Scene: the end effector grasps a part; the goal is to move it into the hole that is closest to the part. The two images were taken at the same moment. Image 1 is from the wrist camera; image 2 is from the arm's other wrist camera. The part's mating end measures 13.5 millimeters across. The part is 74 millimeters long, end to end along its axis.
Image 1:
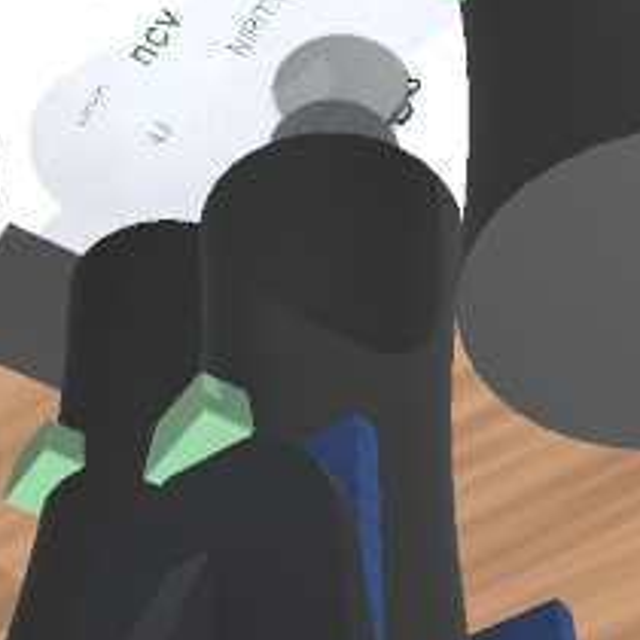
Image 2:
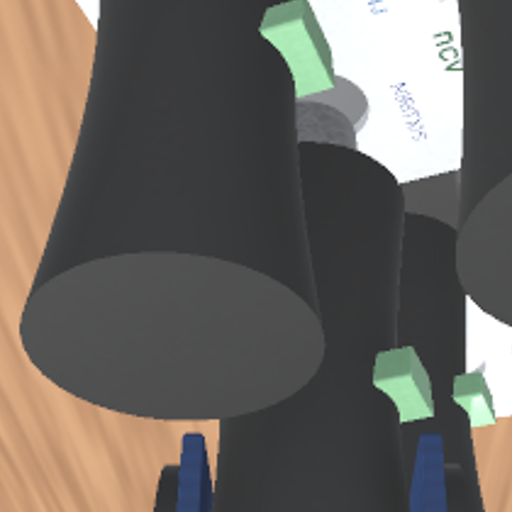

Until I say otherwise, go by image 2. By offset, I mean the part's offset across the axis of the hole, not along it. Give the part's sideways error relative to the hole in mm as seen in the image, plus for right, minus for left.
-2 mm
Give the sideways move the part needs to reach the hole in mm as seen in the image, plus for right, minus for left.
+2 mm
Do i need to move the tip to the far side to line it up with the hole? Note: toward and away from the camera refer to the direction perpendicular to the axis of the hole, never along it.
Yes
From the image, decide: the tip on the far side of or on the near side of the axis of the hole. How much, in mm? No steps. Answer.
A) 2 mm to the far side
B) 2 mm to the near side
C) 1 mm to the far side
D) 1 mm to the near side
B
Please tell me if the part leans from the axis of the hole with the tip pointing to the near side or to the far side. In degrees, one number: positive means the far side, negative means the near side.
0
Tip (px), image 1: [334, 149]
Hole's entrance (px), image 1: [340, 94]
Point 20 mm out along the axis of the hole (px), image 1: [339, 221]
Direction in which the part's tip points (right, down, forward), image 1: [0.02, -0.52, 0.85]
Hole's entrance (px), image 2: [317, 114]
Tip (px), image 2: [306, 136]
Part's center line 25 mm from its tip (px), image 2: [308, 285]
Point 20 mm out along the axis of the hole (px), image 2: [318, 225]
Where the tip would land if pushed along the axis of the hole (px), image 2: [306, 103]
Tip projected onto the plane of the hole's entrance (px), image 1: [334, 113]
